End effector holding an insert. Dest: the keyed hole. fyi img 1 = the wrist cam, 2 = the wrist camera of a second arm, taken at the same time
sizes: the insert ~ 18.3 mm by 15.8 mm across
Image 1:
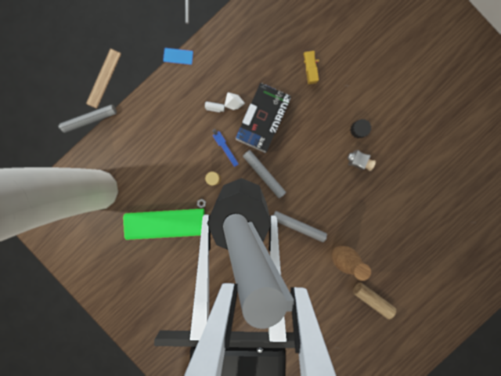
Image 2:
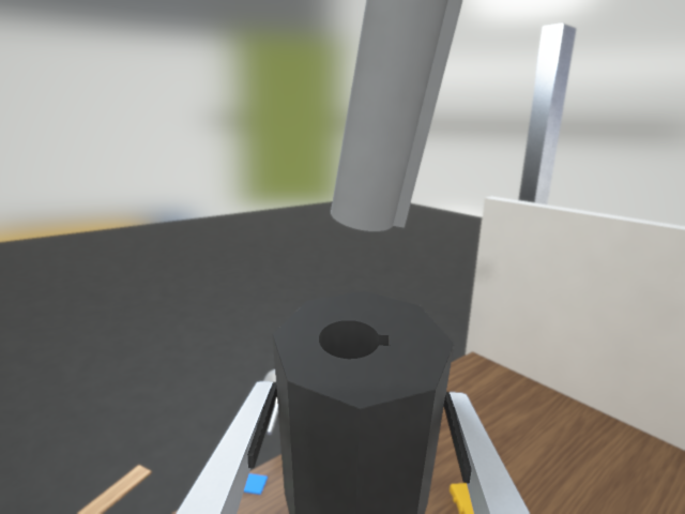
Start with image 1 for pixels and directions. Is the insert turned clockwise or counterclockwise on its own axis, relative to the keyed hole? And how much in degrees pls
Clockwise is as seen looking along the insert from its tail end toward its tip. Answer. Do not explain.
1 deg counterclockwise
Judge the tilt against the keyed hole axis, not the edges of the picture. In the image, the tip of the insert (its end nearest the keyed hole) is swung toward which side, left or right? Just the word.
left
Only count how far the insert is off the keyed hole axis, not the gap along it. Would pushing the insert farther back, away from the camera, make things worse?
No
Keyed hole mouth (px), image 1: (234, 224)
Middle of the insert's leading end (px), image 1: (235, 226)
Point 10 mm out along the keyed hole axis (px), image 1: (233, 228)
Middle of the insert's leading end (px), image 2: (362, 217)
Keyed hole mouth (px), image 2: (349, 338)
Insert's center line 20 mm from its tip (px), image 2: (378, 136)
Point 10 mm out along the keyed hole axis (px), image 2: (350, 306)
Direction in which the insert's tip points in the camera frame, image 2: [-0.16, 0.87, 0.46]
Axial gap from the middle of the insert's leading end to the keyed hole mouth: 0.0310 m
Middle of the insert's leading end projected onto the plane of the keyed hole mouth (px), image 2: (358, 320)
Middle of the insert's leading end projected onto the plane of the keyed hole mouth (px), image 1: (237, 213)
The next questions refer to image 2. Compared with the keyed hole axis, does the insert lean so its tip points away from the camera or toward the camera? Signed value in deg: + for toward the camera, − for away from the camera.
0
